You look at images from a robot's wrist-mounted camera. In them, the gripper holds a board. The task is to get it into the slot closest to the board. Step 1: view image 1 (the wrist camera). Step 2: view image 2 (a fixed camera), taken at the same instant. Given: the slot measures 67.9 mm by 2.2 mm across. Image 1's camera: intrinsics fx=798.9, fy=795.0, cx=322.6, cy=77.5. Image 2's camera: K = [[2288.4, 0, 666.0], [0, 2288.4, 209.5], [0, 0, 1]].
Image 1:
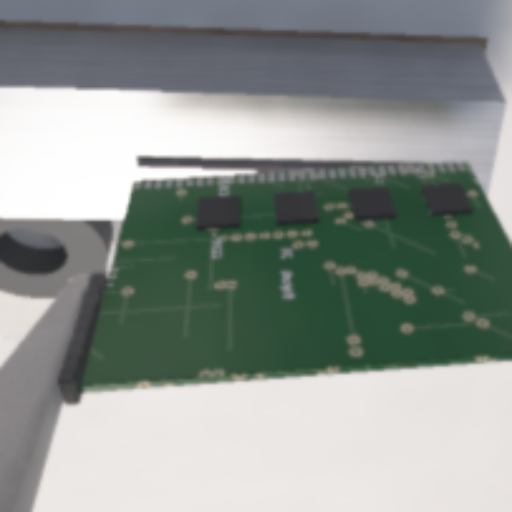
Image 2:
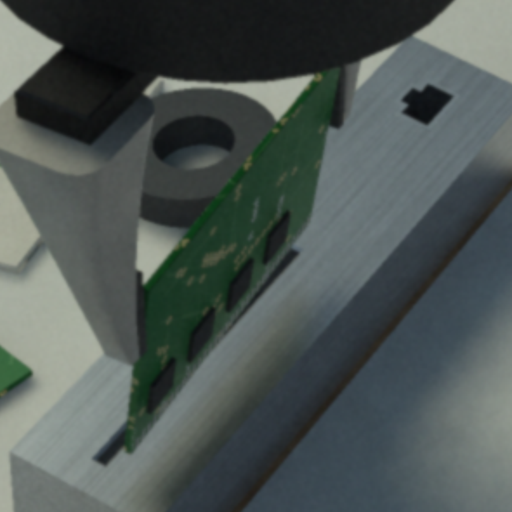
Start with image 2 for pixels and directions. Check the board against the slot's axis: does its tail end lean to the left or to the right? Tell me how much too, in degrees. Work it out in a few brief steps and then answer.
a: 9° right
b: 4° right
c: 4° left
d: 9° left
Leading end at [221, 332]
50 mm back along its center line: [244, 180]
If it were straight, that would be at [227, 157]
The difference has a component of 18.2 px to the right
At about 5.54 px/mm, that's 18.2 / 5.54 = 3.3 mm
Its tail end leans asin(3.3 / 50) = 4° that way, so its leading end points to the left
Answer: b
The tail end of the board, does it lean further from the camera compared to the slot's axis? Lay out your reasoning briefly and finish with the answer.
If it were straight, the board would be seen about 40° from end-on
It's seen about 34° from end-on
Its tail end leans 40 - 34 = 6° nearer to the camera, so its leading end points further from the camera
Answer: no
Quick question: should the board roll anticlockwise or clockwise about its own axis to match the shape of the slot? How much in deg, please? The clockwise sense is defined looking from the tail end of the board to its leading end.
clockwise, 3°
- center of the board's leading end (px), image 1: [303, 173]
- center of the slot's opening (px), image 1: [300, 165]
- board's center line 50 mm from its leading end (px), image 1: [327, 347]
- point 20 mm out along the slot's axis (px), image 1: [301, 227]
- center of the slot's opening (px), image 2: [203, 349]
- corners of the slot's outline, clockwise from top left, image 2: [289, 247], [298, 252], [107, 461], [98, 455]
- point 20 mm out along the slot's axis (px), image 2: [204, 284]
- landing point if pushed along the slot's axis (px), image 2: [220, 359]
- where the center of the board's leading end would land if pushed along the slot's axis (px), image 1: [302, 148]
